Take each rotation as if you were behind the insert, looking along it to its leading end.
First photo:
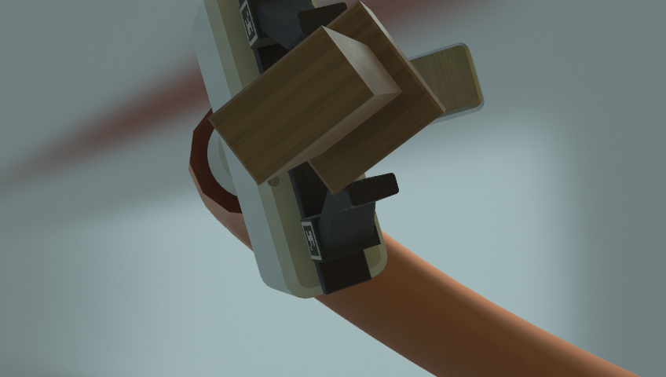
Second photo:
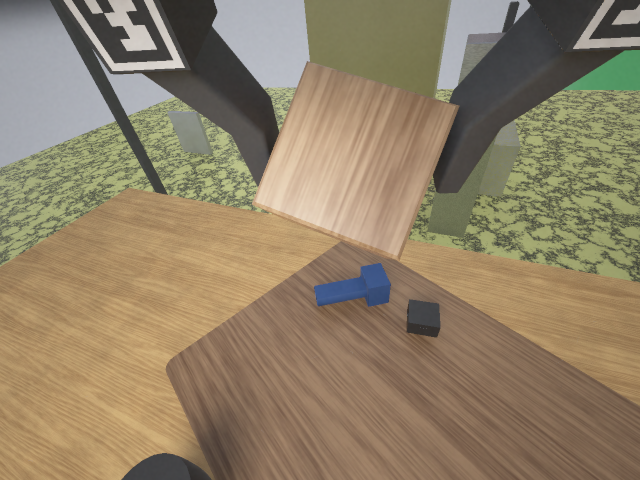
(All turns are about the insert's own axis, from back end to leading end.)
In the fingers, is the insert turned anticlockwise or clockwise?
Clockwise

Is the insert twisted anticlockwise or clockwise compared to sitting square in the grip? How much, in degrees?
Clockwise, 21°
